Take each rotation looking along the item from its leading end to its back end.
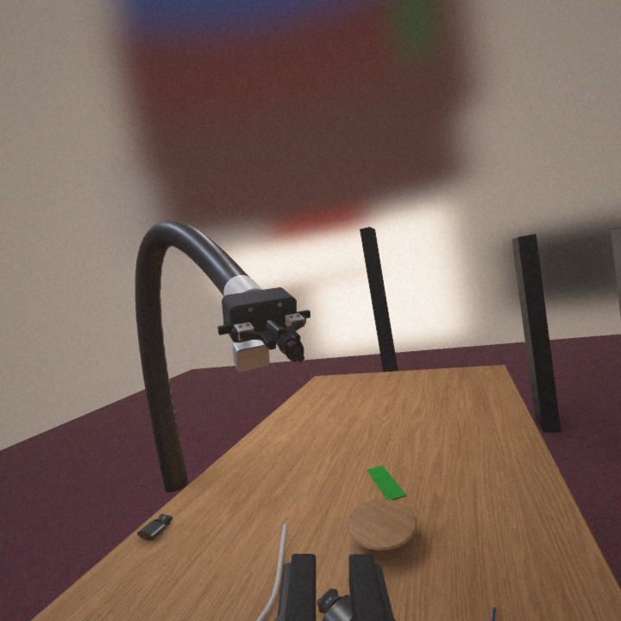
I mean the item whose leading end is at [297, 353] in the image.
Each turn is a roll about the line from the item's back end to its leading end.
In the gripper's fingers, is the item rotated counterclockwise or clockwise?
counterclockwise

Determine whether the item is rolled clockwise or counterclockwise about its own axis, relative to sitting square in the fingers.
counterclockwise
